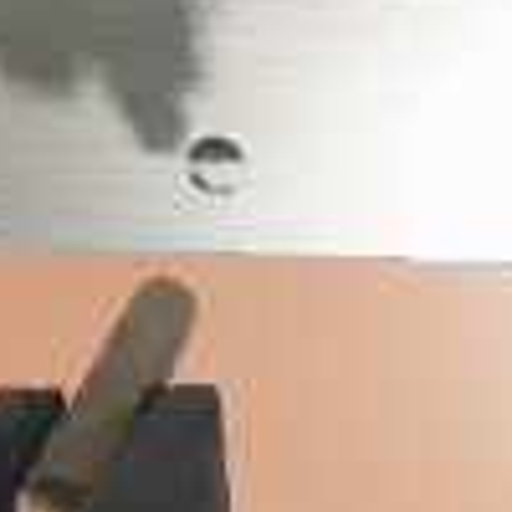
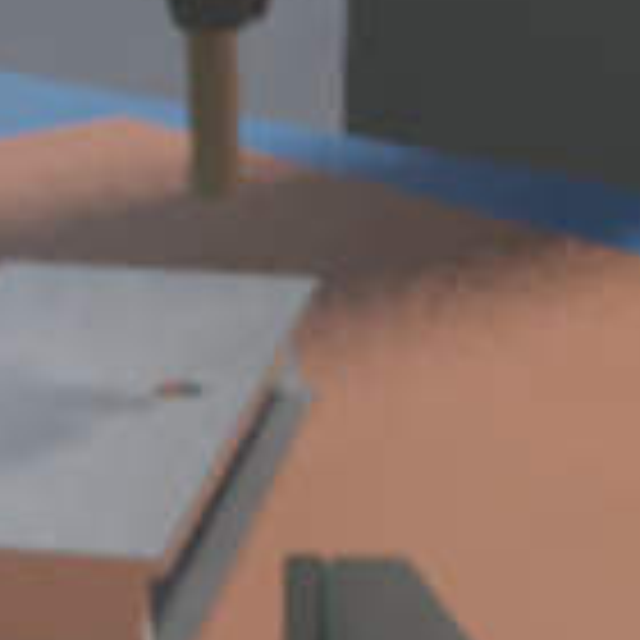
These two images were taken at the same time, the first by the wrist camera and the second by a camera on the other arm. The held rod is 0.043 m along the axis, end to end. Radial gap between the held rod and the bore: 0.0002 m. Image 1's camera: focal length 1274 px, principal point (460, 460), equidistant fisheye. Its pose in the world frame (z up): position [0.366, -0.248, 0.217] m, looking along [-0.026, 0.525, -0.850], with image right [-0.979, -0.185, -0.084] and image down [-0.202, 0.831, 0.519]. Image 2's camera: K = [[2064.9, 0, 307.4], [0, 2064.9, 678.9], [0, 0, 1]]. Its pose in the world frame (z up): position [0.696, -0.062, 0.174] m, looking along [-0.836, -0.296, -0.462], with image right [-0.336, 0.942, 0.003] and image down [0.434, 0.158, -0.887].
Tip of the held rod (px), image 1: (164, 309)
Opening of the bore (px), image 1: (216, 166)
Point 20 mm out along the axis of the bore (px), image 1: (173, 219)
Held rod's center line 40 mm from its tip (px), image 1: (69, 496)
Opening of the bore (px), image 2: (178, 390)
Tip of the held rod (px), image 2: (216, 195)
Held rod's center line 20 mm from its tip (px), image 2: (212, 62)
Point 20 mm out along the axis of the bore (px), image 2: (175, 270)
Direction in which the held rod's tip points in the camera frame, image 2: [0.01, 0.92, 0.38]
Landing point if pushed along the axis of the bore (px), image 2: (219, 388)
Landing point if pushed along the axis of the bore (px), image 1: (232, 211)
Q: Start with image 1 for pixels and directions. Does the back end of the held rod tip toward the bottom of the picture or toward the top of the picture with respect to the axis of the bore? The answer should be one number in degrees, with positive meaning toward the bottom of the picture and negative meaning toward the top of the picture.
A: -1
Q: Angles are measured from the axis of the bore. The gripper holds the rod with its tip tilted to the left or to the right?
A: The tip is tilted to the left.
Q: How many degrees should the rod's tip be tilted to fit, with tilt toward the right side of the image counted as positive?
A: 5°
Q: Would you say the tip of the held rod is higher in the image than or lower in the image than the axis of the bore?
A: Lower
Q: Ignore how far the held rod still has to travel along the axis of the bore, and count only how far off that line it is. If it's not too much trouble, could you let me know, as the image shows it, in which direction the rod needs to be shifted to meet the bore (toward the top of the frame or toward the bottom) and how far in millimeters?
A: Toward the top of the frame, 6.4 mm
